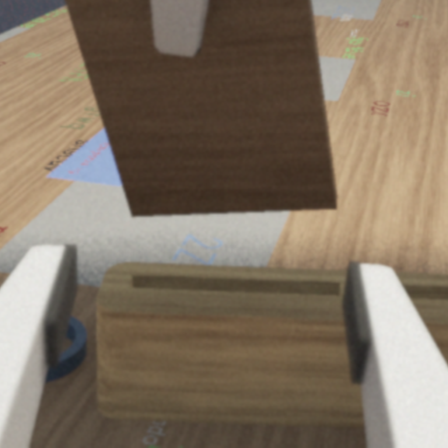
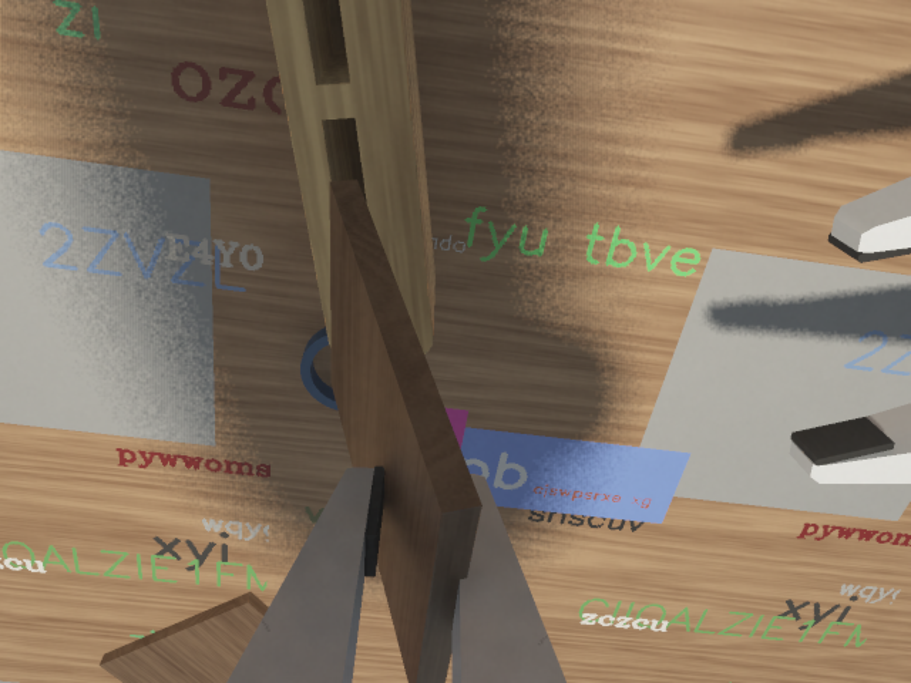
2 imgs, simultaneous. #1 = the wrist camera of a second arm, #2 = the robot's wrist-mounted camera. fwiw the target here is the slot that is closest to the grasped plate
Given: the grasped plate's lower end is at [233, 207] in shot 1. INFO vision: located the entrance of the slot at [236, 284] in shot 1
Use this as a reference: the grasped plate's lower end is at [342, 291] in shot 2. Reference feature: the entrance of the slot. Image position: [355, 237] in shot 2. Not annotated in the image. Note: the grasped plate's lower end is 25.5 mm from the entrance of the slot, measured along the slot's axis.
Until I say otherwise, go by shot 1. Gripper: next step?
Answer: Tilt the grasped plate's rear end 11° right and 16° away from the camera, pivoting on its leading end. Roll it 8° counterclockwise, as seen from its rear end. Move the grasped plate 1.8 mm right and 0.9 mm toward the camera. Then slide it straight in.
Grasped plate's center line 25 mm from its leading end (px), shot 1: [218, 140]
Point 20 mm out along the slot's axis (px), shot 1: [238, 225]
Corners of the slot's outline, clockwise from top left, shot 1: [132, 274], [339, 282], [342, 295], [129, 287]
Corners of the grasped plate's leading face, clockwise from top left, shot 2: [329, 181], [357, 179], [353, 379], [331, 382]
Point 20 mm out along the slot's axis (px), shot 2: [347, 273]
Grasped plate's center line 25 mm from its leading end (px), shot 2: [364, 362]
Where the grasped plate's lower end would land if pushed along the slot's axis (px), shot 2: [353, 244]
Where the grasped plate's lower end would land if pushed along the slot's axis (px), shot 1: [230, 283]
